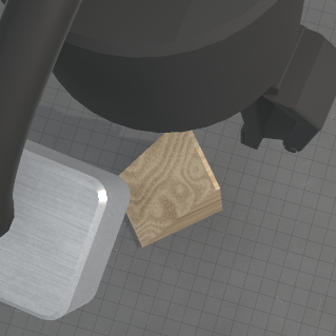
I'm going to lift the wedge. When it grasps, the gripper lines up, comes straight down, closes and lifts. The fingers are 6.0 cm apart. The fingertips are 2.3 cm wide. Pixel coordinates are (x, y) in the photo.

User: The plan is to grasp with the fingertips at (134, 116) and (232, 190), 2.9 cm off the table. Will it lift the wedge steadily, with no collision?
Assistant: Yes.
